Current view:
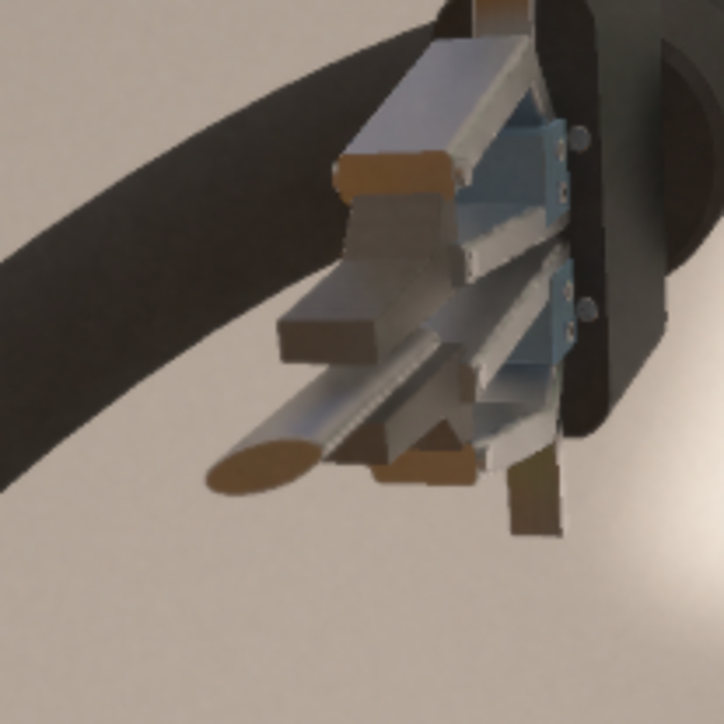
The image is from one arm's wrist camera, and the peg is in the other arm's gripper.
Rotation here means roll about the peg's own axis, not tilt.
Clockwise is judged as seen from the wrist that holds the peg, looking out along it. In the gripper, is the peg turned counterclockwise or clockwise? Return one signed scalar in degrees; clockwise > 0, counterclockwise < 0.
18.2

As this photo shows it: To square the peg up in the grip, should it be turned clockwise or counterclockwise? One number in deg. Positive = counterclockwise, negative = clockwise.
-18.2
